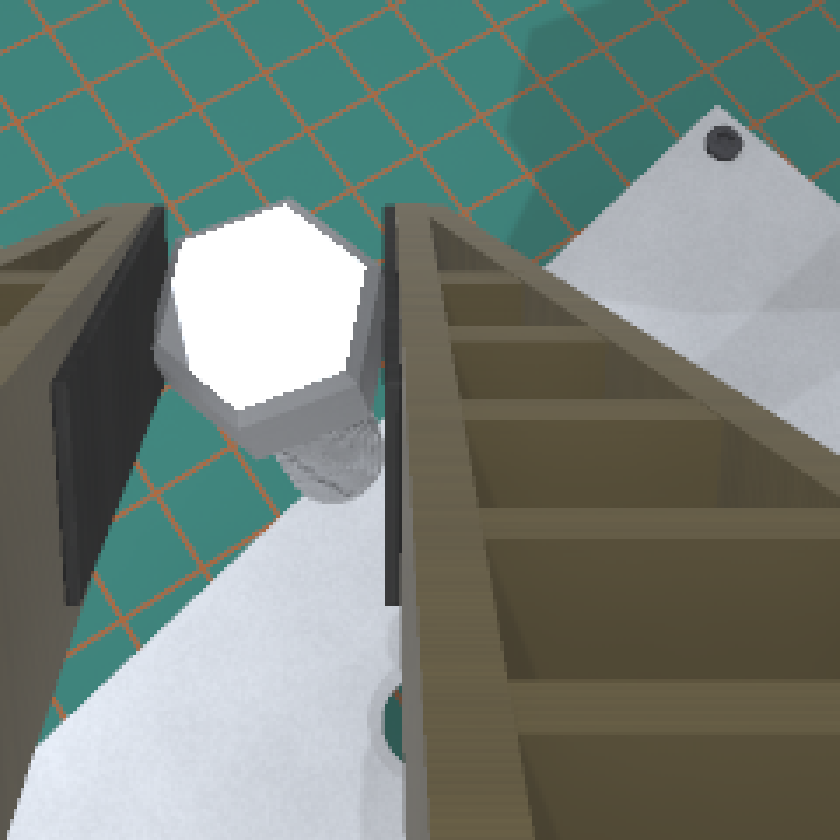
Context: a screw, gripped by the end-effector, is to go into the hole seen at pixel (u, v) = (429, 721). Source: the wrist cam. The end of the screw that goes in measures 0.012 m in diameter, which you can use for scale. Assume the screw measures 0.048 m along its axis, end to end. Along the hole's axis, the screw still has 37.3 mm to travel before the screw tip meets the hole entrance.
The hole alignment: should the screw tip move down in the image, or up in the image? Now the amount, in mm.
Down, 24.1 mm

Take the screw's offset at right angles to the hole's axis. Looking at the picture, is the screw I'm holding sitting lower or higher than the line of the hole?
higher

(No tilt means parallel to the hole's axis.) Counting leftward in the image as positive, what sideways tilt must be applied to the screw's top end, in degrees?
-11°

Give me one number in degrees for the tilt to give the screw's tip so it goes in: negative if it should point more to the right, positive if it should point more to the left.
+11°

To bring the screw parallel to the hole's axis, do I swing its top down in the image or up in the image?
Up

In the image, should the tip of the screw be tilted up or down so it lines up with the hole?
down

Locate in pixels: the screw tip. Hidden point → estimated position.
(335, 454)

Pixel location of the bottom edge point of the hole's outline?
(429, 769)

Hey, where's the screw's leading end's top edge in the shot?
(335, 406)

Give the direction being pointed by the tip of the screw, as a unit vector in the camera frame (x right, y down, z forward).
[0.10, 0.40, 0.91]

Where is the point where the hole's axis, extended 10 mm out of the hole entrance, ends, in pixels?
(438, 709)

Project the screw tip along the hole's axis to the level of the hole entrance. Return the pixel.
(320, 538)
